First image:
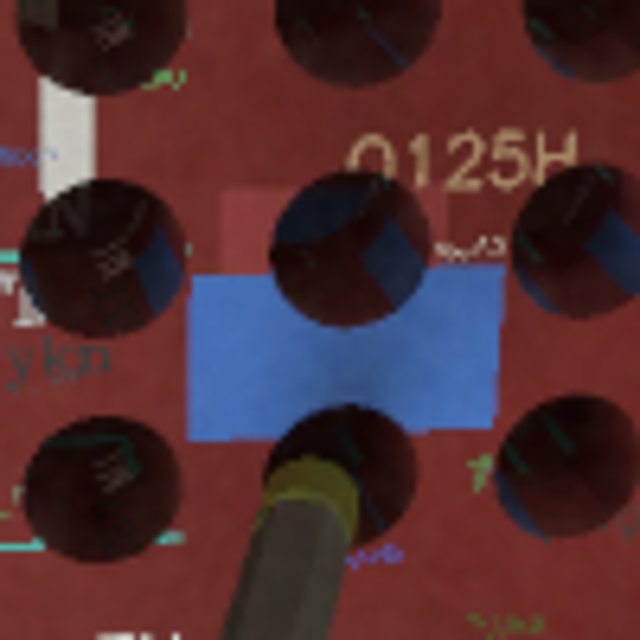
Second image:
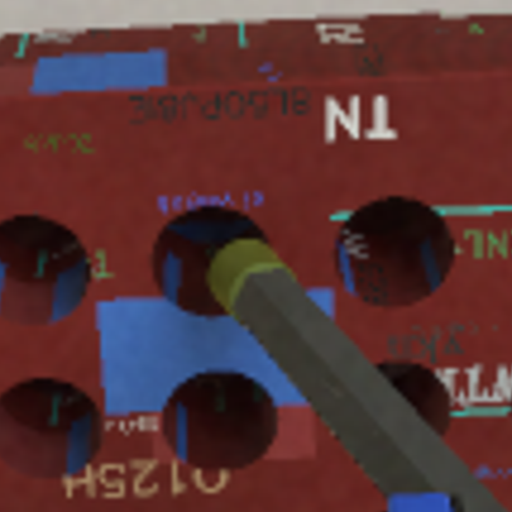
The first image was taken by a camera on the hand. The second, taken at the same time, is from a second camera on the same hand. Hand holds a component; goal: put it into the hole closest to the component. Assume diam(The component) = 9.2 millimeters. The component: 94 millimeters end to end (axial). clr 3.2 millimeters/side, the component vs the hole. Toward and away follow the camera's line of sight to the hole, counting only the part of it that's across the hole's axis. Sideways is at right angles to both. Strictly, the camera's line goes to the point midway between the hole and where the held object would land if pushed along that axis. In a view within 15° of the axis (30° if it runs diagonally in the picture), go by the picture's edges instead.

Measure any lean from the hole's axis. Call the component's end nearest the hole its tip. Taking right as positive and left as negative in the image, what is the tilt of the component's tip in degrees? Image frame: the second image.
-18°
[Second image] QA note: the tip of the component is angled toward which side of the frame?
Left
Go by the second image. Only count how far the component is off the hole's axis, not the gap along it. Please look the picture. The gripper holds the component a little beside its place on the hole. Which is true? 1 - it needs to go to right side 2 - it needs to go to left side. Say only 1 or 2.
2
